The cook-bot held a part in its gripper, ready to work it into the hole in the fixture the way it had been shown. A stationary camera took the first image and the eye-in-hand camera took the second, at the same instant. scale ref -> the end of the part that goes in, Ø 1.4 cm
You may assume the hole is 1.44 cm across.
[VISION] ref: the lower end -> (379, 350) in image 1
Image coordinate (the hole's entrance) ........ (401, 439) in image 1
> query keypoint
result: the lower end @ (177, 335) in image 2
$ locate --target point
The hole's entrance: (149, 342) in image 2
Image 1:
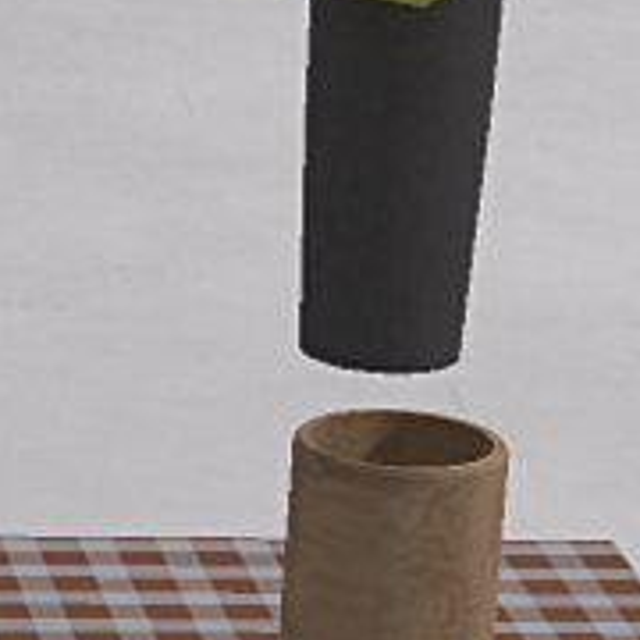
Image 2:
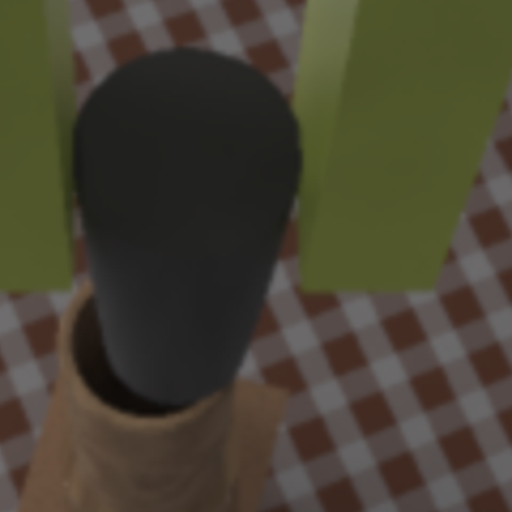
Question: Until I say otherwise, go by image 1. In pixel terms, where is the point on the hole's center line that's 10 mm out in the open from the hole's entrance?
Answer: (411, 314)

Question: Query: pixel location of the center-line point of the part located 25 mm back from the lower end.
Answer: (404, 30)

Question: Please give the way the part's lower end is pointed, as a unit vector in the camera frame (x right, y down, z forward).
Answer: [-0.05, 0.95, 0.32]

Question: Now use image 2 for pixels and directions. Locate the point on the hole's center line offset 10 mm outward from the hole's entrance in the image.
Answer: (149, 305)

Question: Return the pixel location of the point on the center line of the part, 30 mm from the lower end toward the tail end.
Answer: (184, 193)

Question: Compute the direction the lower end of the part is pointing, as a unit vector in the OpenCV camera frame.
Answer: [0.00, 0.25, 0.97]

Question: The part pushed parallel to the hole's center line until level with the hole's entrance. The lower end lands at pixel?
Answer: (175, 361)

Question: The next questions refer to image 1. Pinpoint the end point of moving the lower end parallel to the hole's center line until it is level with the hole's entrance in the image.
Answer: (372, 444)

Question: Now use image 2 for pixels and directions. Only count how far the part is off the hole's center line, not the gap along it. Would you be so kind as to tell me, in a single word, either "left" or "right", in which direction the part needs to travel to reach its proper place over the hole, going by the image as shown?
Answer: left

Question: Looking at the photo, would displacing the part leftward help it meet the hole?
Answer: Yes

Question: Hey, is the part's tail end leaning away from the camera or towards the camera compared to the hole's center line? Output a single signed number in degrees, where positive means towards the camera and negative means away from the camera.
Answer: 0

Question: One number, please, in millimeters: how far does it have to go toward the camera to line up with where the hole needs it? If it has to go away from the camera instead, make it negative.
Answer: -2 mm

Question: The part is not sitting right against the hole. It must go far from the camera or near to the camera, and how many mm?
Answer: Far from the camera, by 2 mm.
